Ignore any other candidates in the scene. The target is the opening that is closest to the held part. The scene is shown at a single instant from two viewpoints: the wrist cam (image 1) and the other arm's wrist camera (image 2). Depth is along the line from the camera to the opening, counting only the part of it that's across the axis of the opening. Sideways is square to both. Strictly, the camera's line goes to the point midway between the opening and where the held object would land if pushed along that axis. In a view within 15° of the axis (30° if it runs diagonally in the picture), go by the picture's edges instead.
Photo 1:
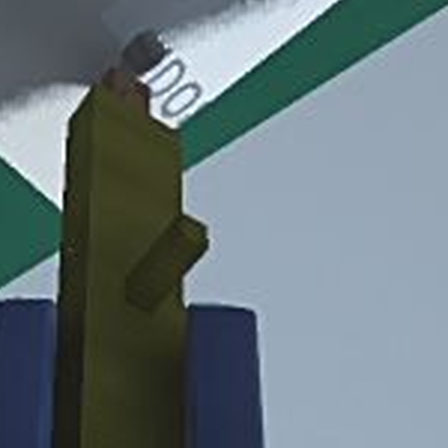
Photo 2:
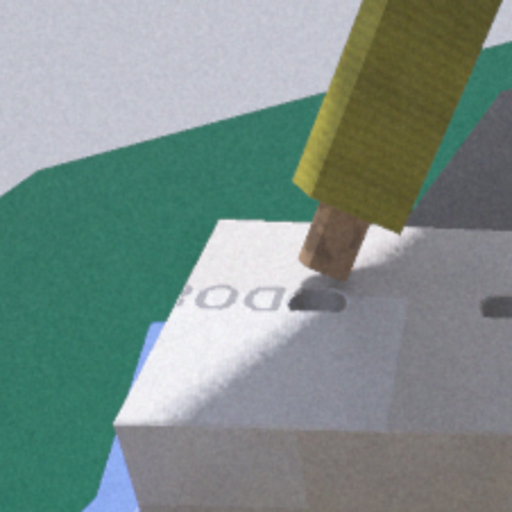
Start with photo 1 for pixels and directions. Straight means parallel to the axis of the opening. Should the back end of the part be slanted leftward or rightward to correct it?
It should be slanted rightward.
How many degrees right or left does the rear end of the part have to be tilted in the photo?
19° right.
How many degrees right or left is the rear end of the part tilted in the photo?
19° left.
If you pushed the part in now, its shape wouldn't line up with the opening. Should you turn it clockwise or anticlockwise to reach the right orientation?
Turn it clockwise.
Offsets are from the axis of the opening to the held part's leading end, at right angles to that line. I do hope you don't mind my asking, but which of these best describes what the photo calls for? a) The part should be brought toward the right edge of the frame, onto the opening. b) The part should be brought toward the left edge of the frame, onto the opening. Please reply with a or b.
a
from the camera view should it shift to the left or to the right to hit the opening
to the right
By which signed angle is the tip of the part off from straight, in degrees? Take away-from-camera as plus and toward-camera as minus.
+25°
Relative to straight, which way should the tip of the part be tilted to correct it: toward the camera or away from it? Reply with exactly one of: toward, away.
toward
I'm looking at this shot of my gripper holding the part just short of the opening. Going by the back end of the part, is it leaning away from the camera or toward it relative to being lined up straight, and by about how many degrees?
Toward the camera, 25°
